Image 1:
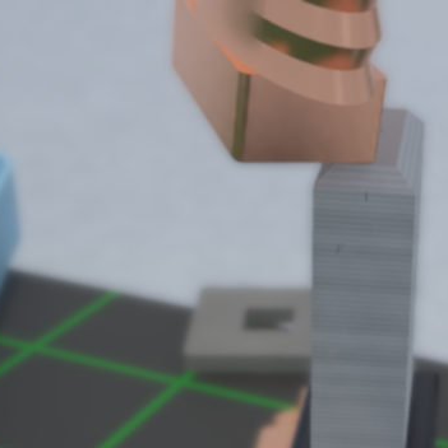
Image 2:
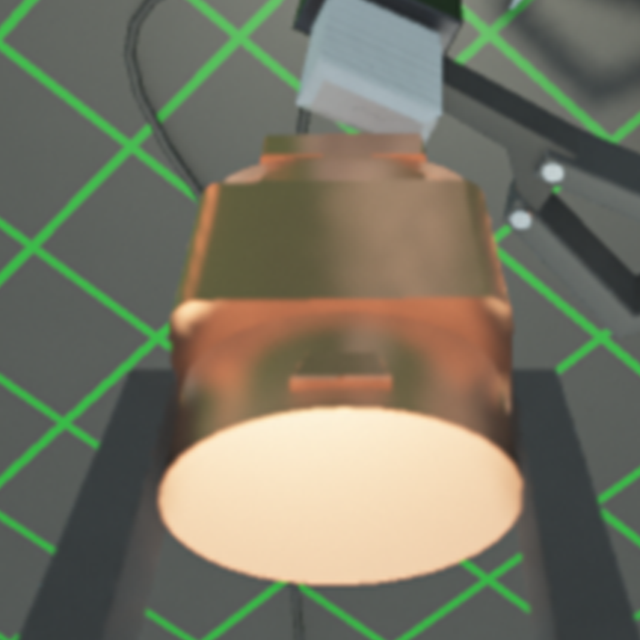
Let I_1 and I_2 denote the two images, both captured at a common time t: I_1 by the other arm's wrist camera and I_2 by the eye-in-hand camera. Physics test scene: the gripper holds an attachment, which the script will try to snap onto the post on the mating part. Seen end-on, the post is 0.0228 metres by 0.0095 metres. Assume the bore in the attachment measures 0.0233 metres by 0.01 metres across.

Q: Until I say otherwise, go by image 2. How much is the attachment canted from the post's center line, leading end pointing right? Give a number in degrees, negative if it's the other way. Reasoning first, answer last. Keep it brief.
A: Leading end at (343, 169)
50 mm back along its center line: (342, 342)
If it were straight, that would be at (317, 370)
The difference has a component of 22.1 px right
At about 7.66 px/mm, that's 22.1 / 7.66 = 2.9 mm
Its back end leans asin(2.9 / 50) = 3° that way, so its leading end points left
Answer: -3
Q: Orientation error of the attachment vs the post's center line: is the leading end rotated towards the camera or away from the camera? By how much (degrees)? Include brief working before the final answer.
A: If it were straight, the attachment would be seen about 32° from end-on
It's seen about 26° from end-on
Its back end leans 32 - 26 = 6° towards the camera, so its leading end points away from the camera
Answer: 6° away
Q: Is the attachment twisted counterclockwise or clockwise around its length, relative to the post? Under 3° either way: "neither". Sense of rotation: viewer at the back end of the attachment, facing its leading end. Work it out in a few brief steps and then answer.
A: Across its leading end, its midline runs from (264, 170) to (422, 168)
Matched to the post, that would run from (271, 139) to (414, 198)
So it's rolled about 25° counterclockwise
Answer: Counterclockwise
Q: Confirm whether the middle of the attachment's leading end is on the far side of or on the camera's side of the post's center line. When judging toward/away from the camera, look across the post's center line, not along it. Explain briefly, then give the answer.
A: Image 2: leading end at (343, 169), post at (368, 114)
Image 1: leading end at (266, 112), post at (374, 132)
Let g be the gap along the axis, d the offset away from image 2's camera, and s the offset to the right in image 2
s ≈ -3.0 mm
In image 2 it looks 9.6 mm out along the axis: 0.49 g + 0.87 d + 0.01 s = 9.6
In image 1 it looks 1.6 mm out along the axis: 0.95 g - 0.08 d - 0.29 s = 1.6
Solving: g = 1.6 mm, d = 10.2 mm
Answer: Far side
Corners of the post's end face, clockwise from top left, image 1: (356, 104), (407, 108), (396, 165), (336, 161)
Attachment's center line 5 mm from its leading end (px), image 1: (271, 63)
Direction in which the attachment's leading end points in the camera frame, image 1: [-0.18, 0.87, 0.46]
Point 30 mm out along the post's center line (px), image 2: (357, 215)
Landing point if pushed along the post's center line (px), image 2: (344, 164)
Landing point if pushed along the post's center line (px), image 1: (267, 127)
